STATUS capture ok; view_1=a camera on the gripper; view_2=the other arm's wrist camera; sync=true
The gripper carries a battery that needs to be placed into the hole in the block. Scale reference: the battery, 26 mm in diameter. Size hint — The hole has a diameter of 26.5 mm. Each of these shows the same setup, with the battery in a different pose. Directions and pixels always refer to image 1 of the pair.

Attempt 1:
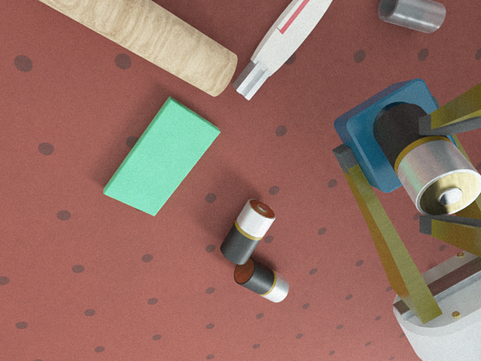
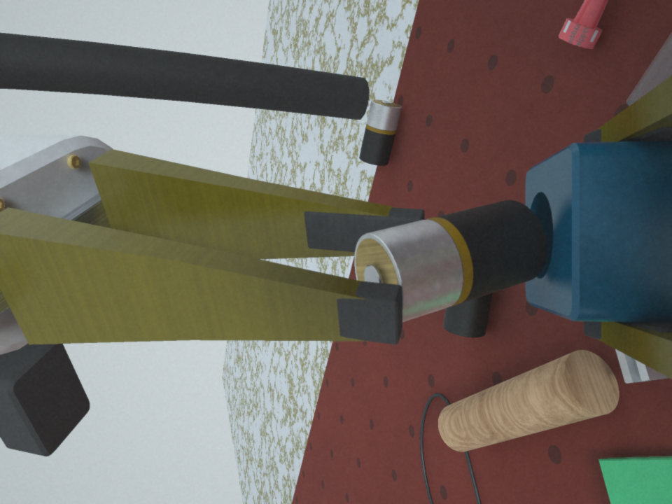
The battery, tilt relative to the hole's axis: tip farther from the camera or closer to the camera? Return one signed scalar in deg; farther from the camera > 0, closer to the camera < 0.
-6
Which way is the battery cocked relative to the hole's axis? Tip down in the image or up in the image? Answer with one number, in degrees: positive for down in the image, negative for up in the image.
-31
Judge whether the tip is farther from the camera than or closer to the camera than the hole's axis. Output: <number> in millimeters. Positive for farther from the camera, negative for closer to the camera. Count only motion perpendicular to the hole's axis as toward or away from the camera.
-2.6
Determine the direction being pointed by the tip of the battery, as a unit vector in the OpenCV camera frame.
[-0.08, -0.66, 0.74]

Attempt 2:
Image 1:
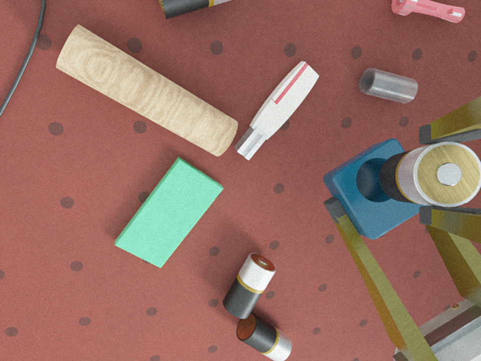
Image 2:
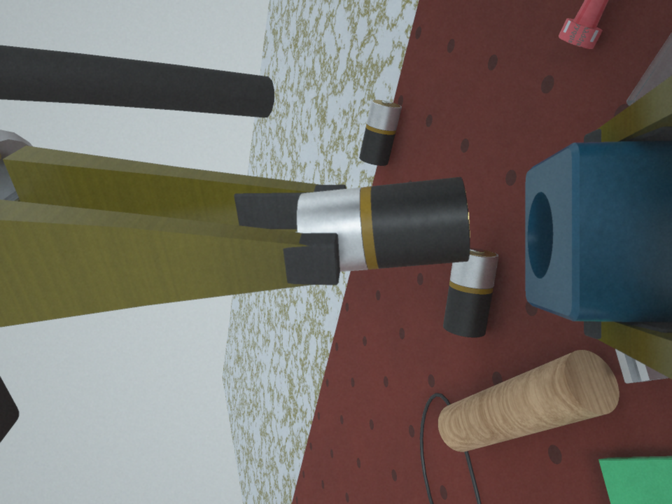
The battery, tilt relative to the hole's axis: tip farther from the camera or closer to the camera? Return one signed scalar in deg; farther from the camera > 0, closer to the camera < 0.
6
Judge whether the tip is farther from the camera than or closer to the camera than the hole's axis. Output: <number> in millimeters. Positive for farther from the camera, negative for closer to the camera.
5.2
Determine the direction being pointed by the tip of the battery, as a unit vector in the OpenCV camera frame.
[0.10, 0.02, 0.99]

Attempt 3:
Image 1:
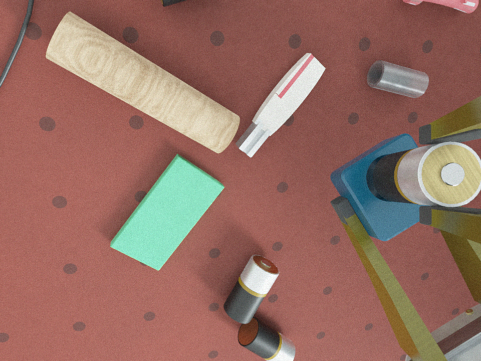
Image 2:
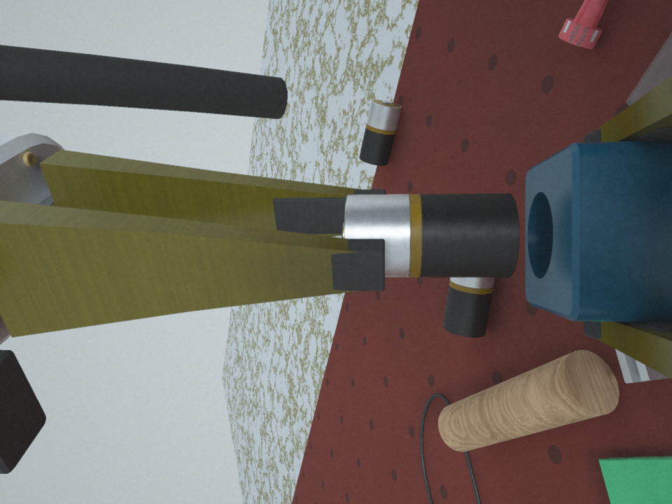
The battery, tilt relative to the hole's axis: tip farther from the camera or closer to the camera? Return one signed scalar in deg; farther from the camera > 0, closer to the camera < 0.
0
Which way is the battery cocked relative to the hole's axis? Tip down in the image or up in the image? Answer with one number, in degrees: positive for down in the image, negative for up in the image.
0
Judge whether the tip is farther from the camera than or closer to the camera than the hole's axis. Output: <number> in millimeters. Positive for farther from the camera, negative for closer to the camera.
0.0
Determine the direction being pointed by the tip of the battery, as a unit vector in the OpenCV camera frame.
[0.00, 0.02, 1.00]

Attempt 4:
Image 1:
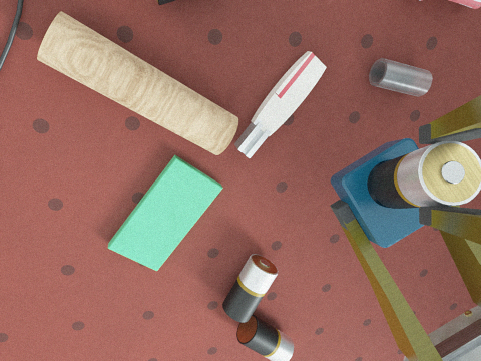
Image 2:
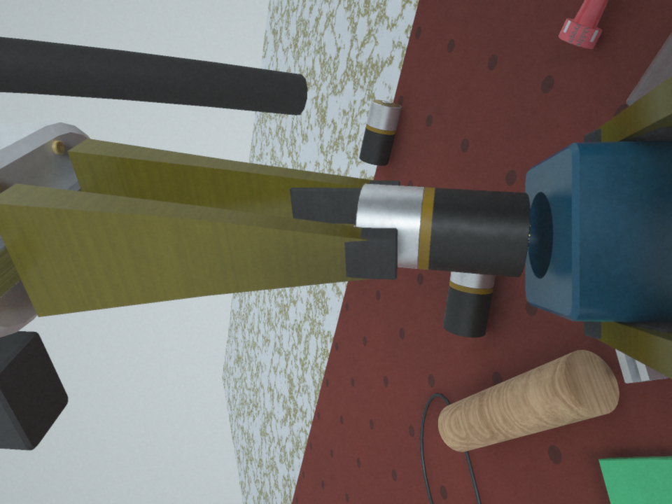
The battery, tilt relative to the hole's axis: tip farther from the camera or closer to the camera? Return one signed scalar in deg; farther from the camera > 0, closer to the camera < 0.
-1
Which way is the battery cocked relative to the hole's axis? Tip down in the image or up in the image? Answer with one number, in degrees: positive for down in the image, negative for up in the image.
7
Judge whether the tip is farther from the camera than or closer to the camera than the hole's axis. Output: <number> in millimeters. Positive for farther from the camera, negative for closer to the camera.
0.1
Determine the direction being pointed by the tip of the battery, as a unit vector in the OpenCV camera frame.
[-0.02, 0.10, 0.99]
